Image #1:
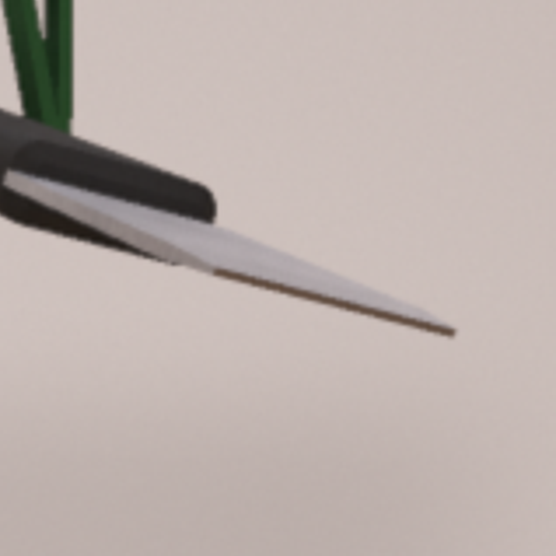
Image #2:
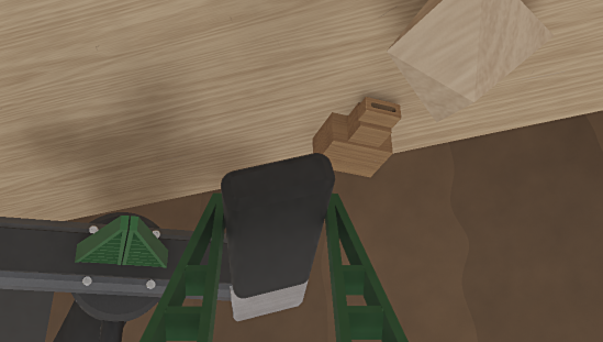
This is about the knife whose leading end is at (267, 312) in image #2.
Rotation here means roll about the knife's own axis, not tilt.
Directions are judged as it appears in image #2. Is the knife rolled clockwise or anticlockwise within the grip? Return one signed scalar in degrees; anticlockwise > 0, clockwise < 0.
14
